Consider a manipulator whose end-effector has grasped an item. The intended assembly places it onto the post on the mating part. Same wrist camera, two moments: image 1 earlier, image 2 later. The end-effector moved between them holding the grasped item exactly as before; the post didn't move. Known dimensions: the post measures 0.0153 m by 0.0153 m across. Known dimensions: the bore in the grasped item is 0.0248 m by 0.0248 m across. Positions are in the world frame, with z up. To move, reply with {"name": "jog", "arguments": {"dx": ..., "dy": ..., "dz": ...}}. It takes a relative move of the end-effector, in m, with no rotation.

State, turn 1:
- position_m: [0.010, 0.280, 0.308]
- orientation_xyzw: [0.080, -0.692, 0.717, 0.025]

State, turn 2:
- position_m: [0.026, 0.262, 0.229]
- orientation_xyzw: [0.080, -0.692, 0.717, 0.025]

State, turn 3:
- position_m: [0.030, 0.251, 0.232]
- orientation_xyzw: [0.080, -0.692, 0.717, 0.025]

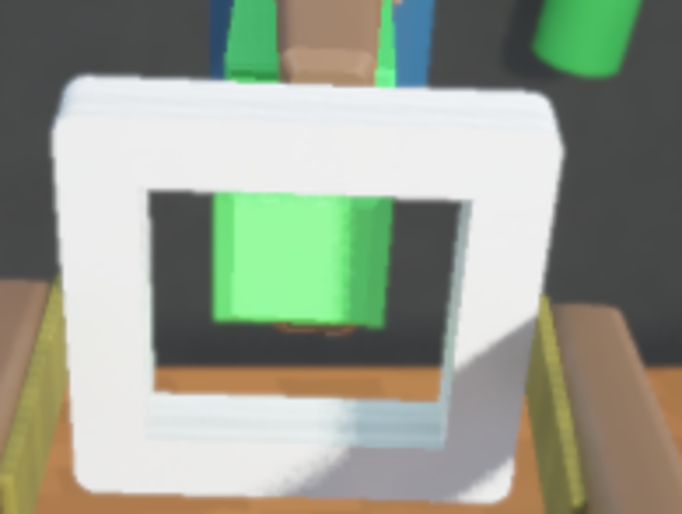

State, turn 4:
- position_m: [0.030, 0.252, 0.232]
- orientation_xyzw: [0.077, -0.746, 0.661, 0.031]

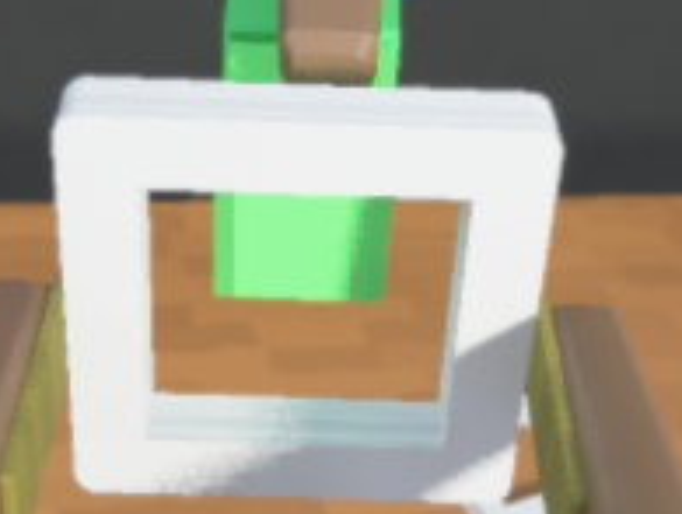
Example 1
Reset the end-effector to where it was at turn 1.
{"name": "jog", "arguments": {"dx": -0.020, "dy": 0.028, "dz": 0.076}}
